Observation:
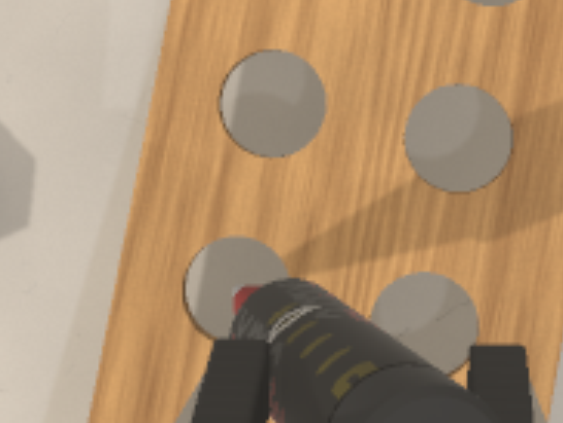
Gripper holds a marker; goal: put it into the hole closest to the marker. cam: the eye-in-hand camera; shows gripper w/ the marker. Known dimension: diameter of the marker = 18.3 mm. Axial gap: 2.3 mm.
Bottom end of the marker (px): x=237, y=290
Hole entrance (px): x=236, y=291
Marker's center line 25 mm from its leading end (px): x=267, y=318
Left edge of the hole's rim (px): x=181, y=291
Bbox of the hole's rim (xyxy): [182, 236, 290, 346]
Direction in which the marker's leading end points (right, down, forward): [-0.30, 0.02, 0.95]
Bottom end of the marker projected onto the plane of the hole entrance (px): x=239, y=288

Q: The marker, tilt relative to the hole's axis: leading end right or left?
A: Left

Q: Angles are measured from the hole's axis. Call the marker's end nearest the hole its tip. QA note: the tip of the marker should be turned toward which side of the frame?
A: Right

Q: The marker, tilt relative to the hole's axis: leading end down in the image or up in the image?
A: Up
